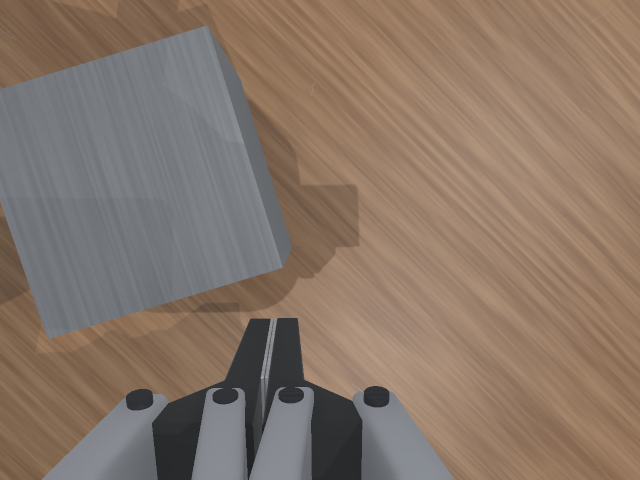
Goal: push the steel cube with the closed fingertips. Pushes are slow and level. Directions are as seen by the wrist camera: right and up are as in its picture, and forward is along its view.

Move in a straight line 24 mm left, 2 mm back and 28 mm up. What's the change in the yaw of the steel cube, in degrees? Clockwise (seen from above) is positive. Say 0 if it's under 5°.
0

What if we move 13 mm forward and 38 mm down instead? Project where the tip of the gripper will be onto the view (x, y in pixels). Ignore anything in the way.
(278, 476)

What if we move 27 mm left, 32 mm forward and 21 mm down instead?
(194, 393)

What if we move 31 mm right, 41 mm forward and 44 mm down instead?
(380, 459)

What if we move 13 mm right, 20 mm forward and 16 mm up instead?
(327, 278)

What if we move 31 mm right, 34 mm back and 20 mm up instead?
(423, 276)

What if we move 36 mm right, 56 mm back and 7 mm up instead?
(483, 371)

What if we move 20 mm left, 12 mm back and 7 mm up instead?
(183, 326)

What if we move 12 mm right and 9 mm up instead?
(321, 310)
